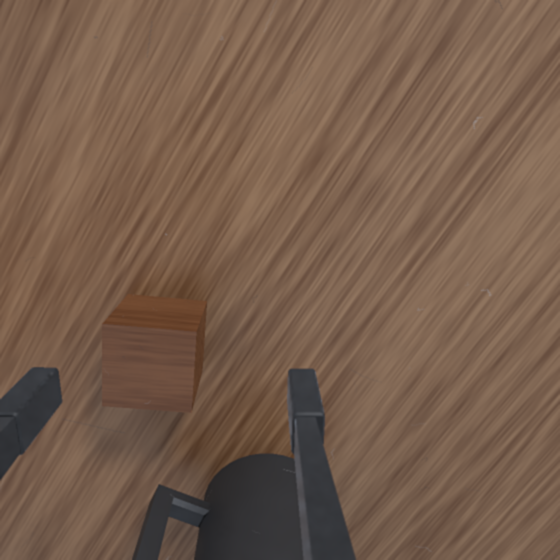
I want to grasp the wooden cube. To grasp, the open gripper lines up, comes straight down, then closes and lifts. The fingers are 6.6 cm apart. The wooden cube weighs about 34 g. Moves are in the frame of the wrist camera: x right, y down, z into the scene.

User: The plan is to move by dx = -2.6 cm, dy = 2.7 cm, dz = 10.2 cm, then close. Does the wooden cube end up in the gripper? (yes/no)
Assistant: no

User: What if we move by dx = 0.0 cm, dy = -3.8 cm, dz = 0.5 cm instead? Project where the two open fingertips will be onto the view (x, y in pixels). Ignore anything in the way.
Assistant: (69, 255) and (287, 258)

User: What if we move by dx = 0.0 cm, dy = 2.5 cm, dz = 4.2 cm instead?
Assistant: (112, 426) and (285, 426)
